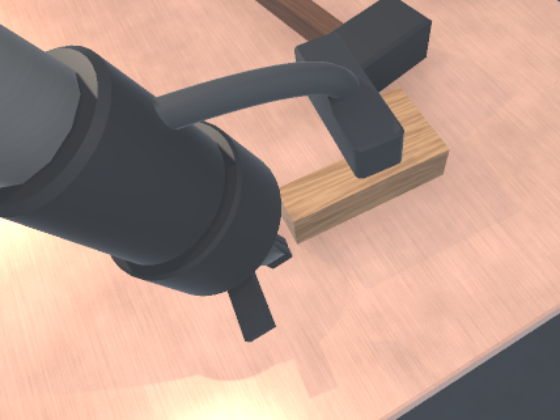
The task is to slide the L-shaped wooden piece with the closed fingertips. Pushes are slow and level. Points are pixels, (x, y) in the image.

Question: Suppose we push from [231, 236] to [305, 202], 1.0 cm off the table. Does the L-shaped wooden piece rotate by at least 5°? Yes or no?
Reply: No
